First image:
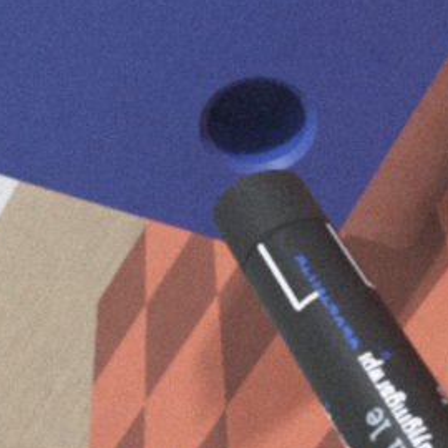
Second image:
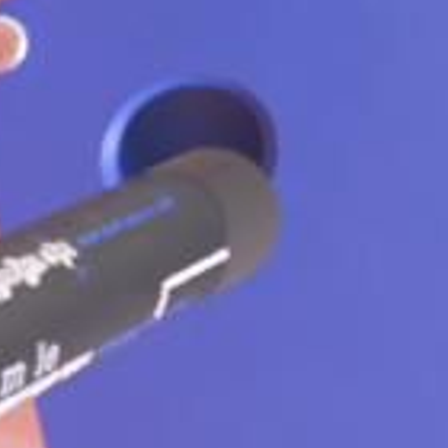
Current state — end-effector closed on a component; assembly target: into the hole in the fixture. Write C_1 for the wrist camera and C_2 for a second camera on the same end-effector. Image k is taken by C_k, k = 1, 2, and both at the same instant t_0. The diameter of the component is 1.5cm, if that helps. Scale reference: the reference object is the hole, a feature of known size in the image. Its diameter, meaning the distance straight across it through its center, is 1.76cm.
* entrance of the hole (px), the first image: (259, 126)
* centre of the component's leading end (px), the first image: (257, 200)
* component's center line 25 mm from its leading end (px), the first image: (326, 308)
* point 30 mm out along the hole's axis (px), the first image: (282, 206)
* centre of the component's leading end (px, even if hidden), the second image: (214, 215)
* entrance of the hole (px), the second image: (187, 157)
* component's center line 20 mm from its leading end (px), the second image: (127, 259)
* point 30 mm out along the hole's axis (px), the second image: (169, 216)
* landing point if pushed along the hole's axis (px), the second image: (228, 152)
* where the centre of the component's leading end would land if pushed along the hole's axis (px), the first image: (236, 114)
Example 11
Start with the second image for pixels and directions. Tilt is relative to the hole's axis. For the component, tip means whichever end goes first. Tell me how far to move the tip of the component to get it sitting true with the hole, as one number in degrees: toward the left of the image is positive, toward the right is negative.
21°
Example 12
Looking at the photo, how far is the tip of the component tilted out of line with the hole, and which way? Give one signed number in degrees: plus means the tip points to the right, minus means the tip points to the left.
21°
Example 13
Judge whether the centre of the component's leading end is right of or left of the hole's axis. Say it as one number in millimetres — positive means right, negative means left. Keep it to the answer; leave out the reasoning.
4.6
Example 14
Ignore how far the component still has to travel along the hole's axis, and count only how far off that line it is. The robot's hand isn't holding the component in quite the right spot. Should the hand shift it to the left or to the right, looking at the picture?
It should shift it to the left.
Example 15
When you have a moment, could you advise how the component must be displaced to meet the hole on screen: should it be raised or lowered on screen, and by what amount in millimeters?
Lowered, 1.1 mm
